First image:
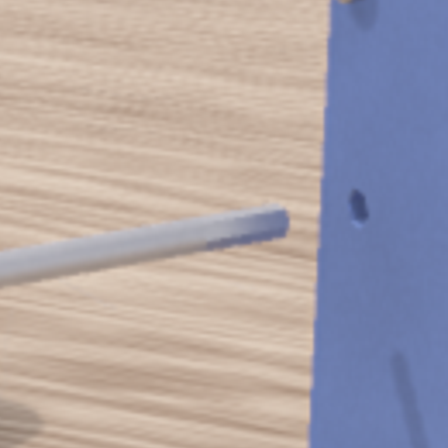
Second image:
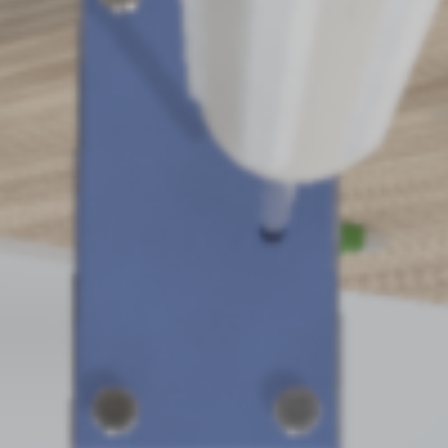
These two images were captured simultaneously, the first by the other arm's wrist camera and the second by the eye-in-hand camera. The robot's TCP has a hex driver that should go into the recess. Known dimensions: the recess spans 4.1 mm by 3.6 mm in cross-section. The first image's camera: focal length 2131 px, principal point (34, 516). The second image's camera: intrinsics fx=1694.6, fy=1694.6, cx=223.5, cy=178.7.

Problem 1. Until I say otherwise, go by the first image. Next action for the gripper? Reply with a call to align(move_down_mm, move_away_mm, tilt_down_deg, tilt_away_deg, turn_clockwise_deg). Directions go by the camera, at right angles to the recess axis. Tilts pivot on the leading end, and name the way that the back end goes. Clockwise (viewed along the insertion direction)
align(0.1, 0.0, 0, 0, 0)
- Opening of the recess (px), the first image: (357, 208)
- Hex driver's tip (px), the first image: (283, 220)
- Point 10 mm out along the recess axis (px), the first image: (275, 222)
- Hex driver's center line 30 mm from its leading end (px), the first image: (22, 266)
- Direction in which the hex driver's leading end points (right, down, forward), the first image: [0.93, -0.20, 0.32]
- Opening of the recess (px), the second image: (271, 229)
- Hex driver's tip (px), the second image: (274, 219)
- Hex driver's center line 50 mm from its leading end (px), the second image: (288, 133)
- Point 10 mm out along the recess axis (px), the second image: (273, 217)
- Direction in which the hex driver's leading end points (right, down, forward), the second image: [0.00, 0.20, 0.98]
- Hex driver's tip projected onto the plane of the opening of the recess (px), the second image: (272, 230)
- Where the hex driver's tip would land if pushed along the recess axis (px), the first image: (357, 207)
